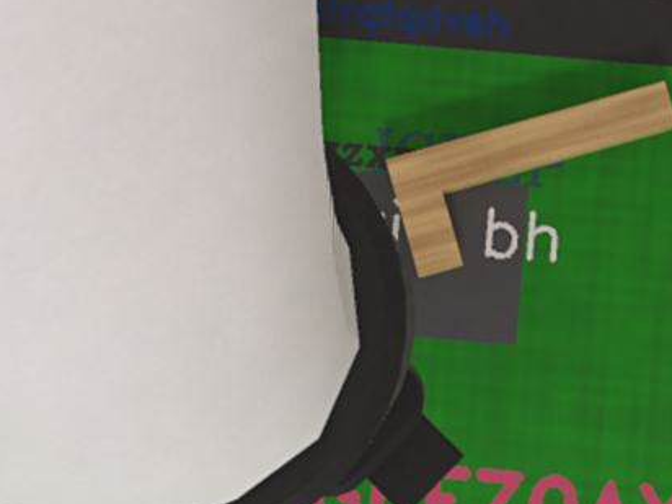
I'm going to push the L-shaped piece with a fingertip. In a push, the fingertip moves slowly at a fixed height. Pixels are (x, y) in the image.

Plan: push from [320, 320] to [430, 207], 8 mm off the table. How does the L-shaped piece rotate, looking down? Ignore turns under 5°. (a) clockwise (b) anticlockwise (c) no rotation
c
